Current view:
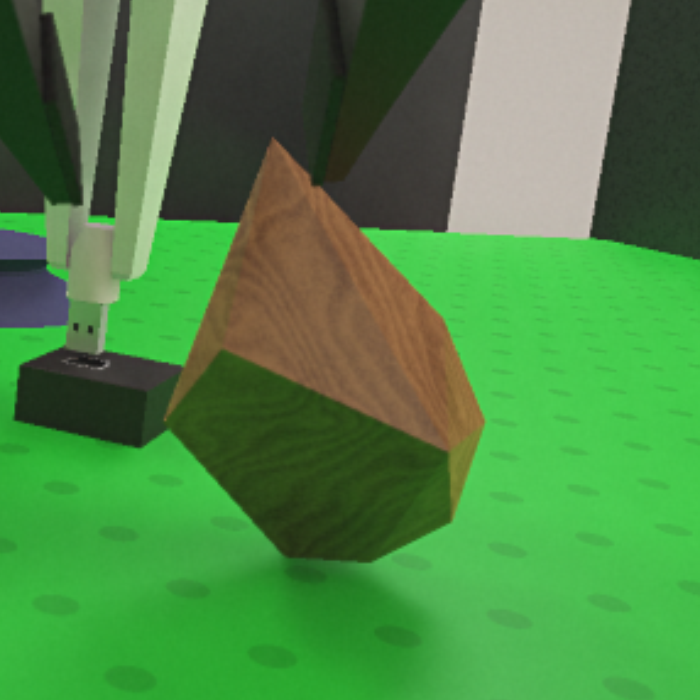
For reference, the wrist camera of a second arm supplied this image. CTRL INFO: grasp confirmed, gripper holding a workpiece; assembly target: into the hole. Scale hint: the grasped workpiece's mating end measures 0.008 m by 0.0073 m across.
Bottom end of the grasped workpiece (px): [86, 349]
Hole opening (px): [88, 362]
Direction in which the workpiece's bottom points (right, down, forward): [-0.11, 0.98, 0.17]
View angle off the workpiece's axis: 77°
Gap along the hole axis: 1.5 mm
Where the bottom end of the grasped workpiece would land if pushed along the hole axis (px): [86, 356]
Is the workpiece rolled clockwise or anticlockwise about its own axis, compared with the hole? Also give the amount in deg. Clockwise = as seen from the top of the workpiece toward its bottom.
Hard to tell from this view: probably between 18° clockwise and 16° anticlockwise. A closer look or another angle would help.
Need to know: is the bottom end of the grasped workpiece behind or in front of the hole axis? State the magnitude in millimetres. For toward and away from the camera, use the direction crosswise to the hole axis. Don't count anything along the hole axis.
Unclear from this view: probably between 4.0 mm behind and 14.0 mm behind. A closer look or another angle would help.
